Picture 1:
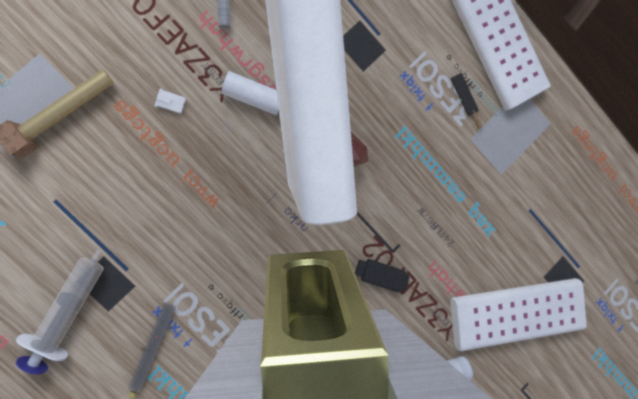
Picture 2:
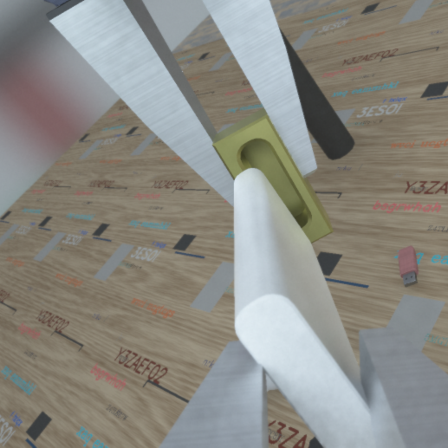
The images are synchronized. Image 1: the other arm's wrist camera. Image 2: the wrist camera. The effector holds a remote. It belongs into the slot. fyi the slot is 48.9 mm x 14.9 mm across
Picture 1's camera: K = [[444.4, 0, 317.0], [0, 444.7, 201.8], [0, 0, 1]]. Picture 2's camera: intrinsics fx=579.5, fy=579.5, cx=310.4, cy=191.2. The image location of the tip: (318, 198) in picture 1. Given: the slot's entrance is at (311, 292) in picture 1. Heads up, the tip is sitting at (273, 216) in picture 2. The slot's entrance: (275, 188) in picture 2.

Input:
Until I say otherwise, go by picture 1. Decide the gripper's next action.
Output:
Tilt the remote's back end 4° right, pivoting on its tip. Turn it 4° clockwise, as seen from its back end. Shift the remote 2.9 mm left and 3.0 mm closer to the camera. Then guide it straight in.

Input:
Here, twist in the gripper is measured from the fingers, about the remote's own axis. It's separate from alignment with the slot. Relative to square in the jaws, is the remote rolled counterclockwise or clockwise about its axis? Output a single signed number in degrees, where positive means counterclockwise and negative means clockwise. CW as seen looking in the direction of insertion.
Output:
+29
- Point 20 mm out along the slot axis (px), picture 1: (309, 227)
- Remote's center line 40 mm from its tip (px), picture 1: (302, 51)
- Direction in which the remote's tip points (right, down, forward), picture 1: [0.10, 0.95, 0.28]
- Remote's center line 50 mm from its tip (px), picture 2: (283, 258)
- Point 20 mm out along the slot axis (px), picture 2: (276, 202)
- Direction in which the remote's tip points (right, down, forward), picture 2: [-0.13, -0.25, 0.96]
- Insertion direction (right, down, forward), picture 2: [-0.08, -0.30, 0.95]
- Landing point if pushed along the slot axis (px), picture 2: (272, 196)
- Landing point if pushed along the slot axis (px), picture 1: (321, 287)

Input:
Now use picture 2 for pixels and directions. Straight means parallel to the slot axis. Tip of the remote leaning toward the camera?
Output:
No

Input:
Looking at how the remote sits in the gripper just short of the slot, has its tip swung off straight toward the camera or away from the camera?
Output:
Its tip has swung 3° away from the camera.
